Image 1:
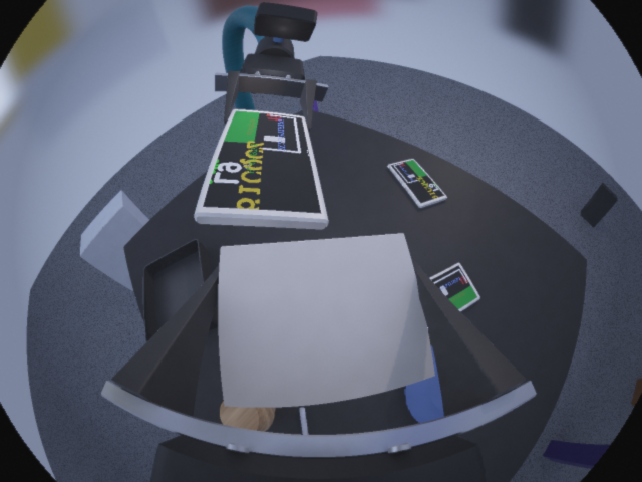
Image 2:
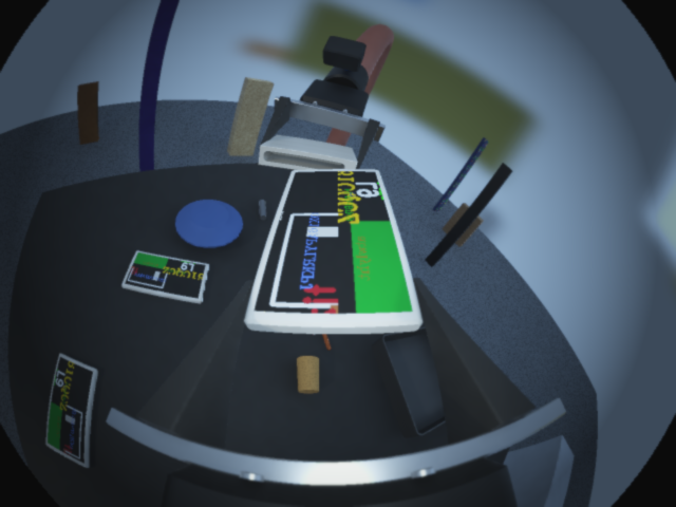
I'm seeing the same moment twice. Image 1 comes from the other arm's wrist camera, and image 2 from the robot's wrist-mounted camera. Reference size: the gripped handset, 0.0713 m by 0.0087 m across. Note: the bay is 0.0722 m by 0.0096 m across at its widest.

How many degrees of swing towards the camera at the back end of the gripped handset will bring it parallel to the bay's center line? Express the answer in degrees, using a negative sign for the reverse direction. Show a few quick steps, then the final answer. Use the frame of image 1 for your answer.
Tip at (261, 222)
50 mm back along its center line: (264, 164)
If it were straight, that would be at (264, 155)
The difference has a component of 8.3 px farther from the camera
At about 1.11 px/mm, that's 8.3 / 1.11 = 7.5 mm
Its back end leans asin(7.5 / 50) = 9° that way, so its tip points closer to the camera
=> 9
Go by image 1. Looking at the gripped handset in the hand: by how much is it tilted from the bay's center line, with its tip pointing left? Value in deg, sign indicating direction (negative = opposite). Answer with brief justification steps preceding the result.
Tip at (261, 222)
50 mm back along its center line: (264, 164)
If it were straight, that would be at (264, 155)
The difference has a component of 1.1 px left
At about 1.52 px/mm, that's 1.1 / 1.52 = 0.7 mm
Its back end leans asin(0.7 / 50) = 1° that way, so its tip points right
=> -1
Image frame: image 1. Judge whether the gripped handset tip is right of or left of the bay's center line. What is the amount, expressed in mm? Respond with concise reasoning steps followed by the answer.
Tip at (261, 222), bay at (320, 247)
Gap along the axis ≈ 16.2 mm
Pushed straight in, it lands at (261, 252)
Its miss has a component of 58.8 px left
Scale that way ≈ 2.11 px/mm
Offset = 58.8 / 2.11 = 27.9 mm
=> left, 27.9 mm
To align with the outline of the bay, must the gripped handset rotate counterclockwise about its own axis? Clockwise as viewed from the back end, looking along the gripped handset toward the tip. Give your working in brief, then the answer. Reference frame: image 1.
Across its tip, its midline runs from (196, 219) to (325, 226)
Matched to the bay, that would run from (200, 228) to (327, 217)
So it's rolled about 12° counterclockwise
=> no
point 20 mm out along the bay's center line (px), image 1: (315, 212)
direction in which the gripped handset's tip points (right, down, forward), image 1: [0.14, 0.80, -0.58]
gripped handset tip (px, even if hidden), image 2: (335, 173)
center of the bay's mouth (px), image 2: (303, 161)
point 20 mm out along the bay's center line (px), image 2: (300, 167)
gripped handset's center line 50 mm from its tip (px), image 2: (334, 207)
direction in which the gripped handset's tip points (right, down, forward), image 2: [0.01, -0.69, 0.73]
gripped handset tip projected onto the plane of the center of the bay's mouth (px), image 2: (335, 168)
